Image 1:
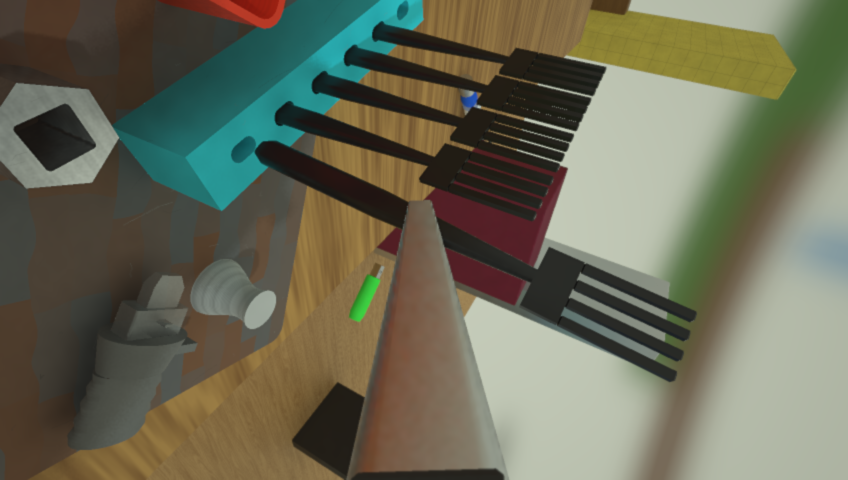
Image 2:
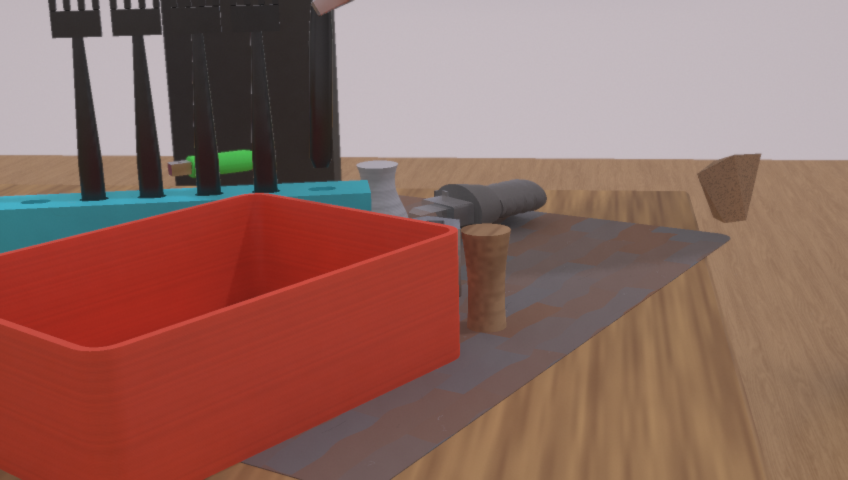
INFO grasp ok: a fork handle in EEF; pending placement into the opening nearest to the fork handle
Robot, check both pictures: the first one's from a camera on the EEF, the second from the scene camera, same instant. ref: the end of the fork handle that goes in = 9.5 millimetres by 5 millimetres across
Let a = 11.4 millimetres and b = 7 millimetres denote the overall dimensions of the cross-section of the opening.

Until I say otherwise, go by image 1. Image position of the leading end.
[260, 148]

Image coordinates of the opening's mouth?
[243, 149]

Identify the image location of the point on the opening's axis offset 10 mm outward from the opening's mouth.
[265, 157]

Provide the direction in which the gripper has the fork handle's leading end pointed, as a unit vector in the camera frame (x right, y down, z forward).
[-0.86, -0.41, 0.30]

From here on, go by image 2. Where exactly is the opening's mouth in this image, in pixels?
[322, 188]

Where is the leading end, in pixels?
[320, 167]

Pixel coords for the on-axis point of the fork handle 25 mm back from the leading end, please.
[320, 104]

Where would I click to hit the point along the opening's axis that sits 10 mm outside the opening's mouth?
[321, 164]

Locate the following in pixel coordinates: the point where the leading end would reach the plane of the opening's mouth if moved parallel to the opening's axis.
[322, 190]

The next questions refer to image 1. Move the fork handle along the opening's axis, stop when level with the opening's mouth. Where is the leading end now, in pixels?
[239, 140]

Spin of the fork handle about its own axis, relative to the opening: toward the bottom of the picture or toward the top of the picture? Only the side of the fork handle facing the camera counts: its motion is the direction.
down

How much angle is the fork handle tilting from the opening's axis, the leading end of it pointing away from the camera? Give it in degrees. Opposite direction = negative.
-1

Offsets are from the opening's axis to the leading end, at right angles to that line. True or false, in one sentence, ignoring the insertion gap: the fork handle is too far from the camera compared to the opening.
False, it is not too far from the camera.

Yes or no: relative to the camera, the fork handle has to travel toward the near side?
No

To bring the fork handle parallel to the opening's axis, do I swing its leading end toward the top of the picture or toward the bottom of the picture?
down

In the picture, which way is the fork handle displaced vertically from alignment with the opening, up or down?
Up

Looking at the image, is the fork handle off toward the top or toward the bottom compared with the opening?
It's off toward the top of the image.

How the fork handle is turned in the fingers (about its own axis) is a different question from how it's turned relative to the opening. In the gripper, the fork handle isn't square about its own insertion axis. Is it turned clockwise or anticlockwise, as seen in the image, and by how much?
anticlockwise, 11°
